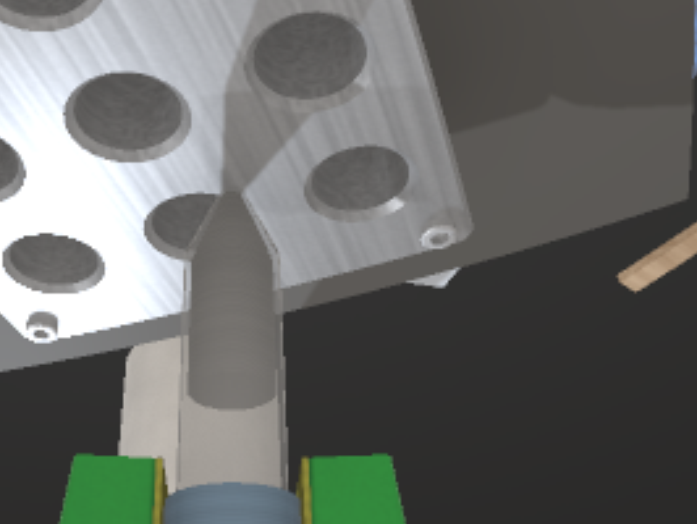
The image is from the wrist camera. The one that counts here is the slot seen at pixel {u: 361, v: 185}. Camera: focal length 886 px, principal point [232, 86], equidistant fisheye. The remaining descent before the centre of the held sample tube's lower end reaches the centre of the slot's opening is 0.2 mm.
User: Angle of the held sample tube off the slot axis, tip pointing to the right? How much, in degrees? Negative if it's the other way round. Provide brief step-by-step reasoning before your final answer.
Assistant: Tip at [232, 192]
30 mm back along its center line: [232, 382]
If it were straight, that would be at [241, 379]
The difference has a component of 10.0 px to the left
At about 8.22 px/mm, that's 10.0 / 8.22 = 1.2 mm
Its back end leans asin(1.2 / 30) = 2° that way, so its tip points to the right
Answer: +2
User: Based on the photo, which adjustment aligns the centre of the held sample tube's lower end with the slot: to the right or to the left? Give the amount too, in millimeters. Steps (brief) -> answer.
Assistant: Tip at [232, 192], slot at [361, 185]
Gap along the axis ≈ 0.2 mm
Pushed straight in, it lands at [232, 191]
Its miss has a component of 129.7 px to the left
Scale that way ≈ 7.01 px/mm
Offset = 129.7 / 7.01 = 18.5 mm
Answer: Right, 18.5 mm
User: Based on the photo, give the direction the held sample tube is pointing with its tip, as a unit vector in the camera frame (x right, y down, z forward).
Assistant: [0.00, -0.70, 0.72]
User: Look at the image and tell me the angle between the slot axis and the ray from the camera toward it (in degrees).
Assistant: 50 degrees
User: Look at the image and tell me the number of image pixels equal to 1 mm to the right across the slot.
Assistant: 6.9
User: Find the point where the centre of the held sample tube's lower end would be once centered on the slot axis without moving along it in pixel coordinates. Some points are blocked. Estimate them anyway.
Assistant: [362, 187]
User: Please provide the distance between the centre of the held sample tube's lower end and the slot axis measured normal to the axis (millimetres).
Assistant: 18.6 mm
